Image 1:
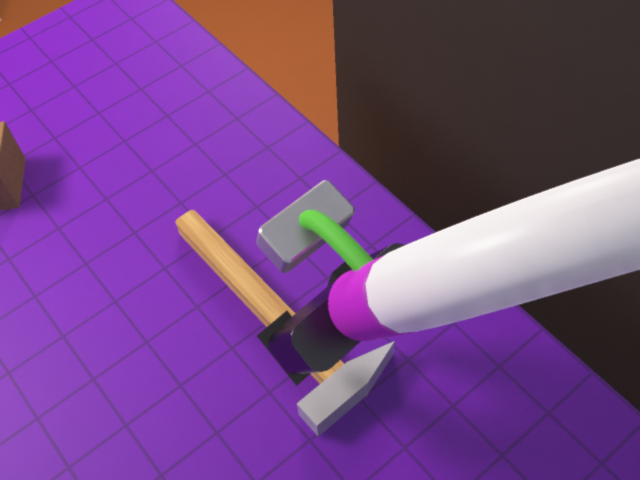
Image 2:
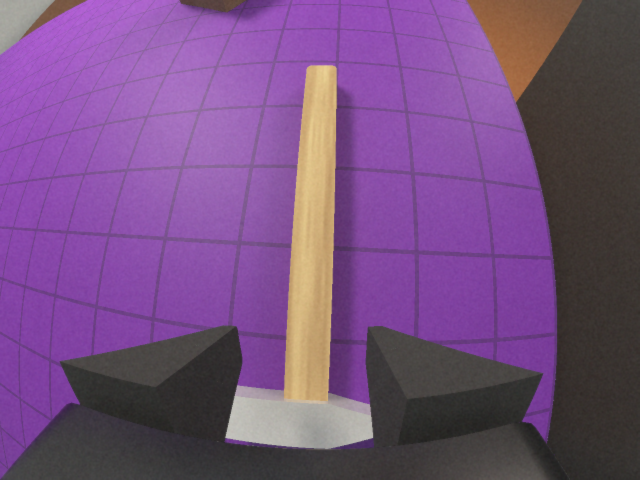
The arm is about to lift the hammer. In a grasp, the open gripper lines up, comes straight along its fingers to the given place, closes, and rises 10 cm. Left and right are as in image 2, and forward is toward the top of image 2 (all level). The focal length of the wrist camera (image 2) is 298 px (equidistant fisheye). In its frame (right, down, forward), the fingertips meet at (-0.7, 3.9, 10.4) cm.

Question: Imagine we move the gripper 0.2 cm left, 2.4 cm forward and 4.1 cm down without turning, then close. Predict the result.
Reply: The fingers miss it, and close on air.

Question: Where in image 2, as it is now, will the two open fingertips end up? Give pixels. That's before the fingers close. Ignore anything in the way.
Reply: (259, 293) and (351, 293)

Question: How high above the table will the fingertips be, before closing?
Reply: 2.7 cm
